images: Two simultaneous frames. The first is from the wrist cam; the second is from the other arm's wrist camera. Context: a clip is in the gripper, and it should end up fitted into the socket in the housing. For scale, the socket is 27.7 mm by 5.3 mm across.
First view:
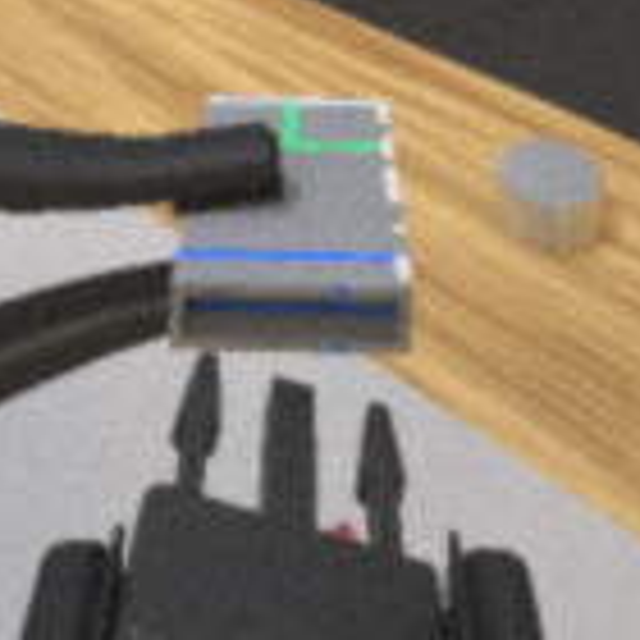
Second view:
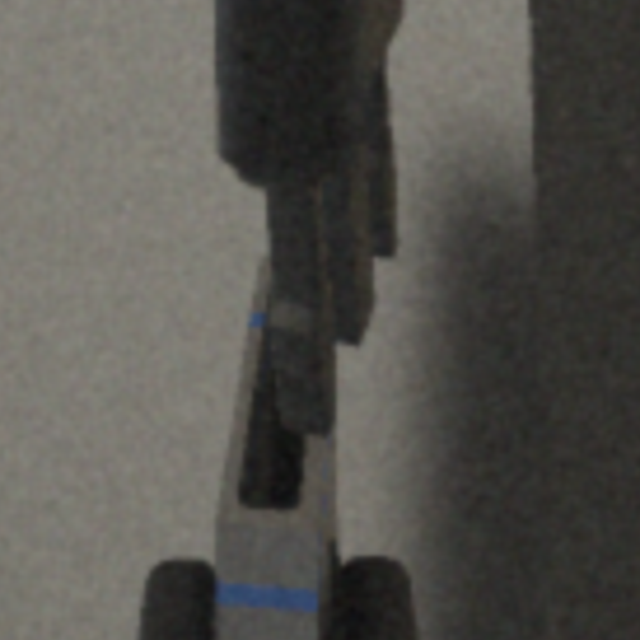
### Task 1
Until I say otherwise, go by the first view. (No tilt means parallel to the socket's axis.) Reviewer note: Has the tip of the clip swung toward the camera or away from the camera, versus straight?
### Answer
The tip has swung 3° away from the camera.

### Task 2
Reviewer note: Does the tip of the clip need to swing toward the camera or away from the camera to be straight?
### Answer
The tip needs to swing 3° toward the camera.

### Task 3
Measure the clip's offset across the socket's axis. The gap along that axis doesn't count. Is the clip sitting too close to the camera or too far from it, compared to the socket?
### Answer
Too far

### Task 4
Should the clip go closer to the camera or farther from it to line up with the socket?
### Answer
Closer

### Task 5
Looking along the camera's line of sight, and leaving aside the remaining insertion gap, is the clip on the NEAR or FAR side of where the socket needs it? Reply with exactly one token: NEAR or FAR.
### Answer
FAR

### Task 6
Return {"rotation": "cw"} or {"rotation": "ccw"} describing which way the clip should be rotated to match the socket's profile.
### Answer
{"rotation": "ccw"}
